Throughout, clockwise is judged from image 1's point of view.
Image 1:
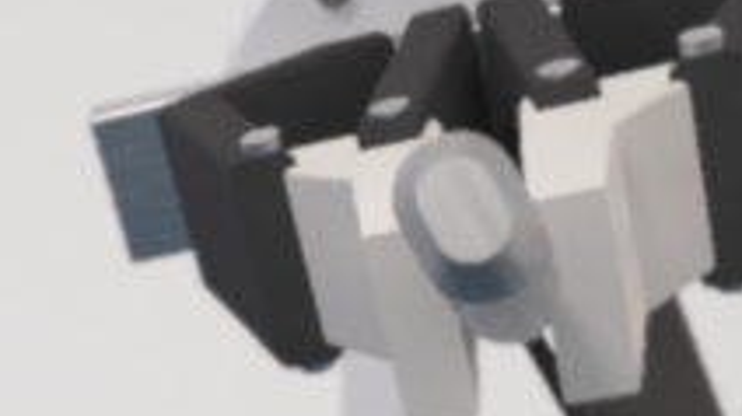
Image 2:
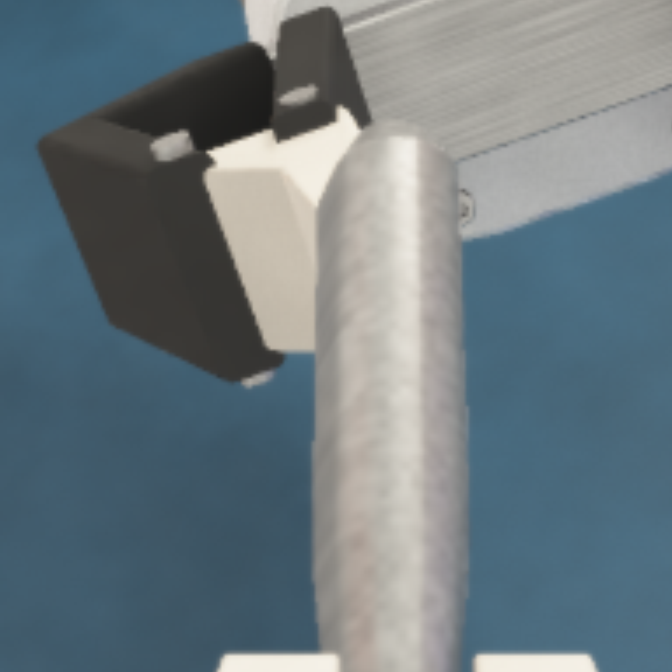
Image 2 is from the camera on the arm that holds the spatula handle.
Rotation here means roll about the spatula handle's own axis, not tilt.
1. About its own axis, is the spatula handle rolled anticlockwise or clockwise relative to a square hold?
anticlockwise
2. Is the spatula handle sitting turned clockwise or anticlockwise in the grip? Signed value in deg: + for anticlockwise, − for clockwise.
19
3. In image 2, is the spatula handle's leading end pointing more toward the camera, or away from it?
away
